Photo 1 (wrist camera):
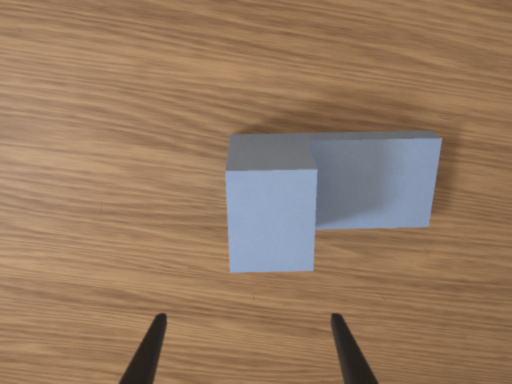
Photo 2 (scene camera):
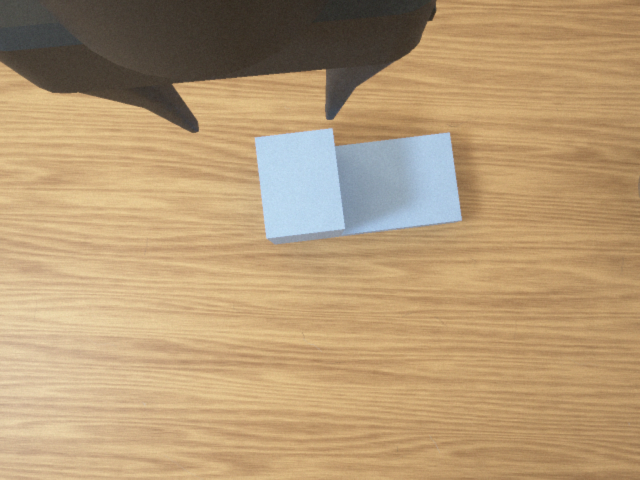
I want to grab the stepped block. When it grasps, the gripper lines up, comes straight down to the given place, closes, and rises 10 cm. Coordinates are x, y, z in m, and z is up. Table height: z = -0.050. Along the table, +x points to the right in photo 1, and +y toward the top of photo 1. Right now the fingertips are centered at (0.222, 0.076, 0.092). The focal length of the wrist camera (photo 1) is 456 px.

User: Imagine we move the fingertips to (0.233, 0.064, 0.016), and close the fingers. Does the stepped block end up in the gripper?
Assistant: No.

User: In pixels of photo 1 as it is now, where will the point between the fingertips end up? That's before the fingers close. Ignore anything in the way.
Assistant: (272, 232)

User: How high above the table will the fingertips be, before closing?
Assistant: 0.066 m

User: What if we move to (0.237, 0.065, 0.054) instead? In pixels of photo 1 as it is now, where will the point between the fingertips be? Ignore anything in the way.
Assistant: (288, 278)

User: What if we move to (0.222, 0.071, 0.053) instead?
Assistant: (249, 262)

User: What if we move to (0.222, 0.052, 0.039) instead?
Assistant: (249, 284)

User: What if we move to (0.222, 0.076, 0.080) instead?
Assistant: (249, 295)
